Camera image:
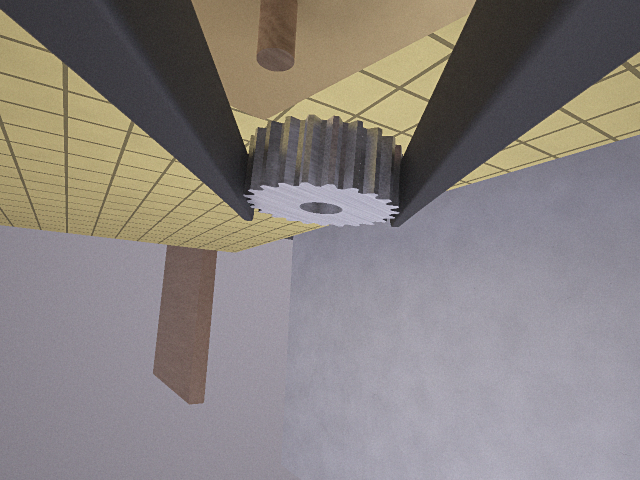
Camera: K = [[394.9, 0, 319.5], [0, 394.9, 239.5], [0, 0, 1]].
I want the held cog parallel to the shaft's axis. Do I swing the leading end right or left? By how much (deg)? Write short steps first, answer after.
Leading end at (326,152)
10 mm back along its center line: (323,180)
If it were straight, that would be at (324,180)
The difference has a component of 1.5 px left
At about 3.03 px/mm, that's 1.5 / 3.03 = 0.5 mm
Its rear end leans asin(0.5 / 10) = 3° that way, so its leading end points right
So: Left, 3°

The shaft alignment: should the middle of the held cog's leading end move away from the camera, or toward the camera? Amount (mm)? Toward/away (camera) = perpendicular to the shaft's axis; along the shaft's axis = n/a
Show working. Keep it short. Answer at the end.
Leading end at (326,152), shaft at (275,60)
Gap along the axis ≈ 34.2 mm
Pushed straight on, it lands at (329,59)
Its miss has a component of 5.2 px toward the camera
Scale that way ≈ 1.78 px/mm
Offset = 5.2 / 1.78 = 2.9 mm
So: Away, 2.9 mm
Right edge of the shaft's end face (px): (294,61)
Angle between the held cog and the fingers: 93°
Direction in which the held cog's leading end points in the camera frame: [0.09, -0.98, 0.18]
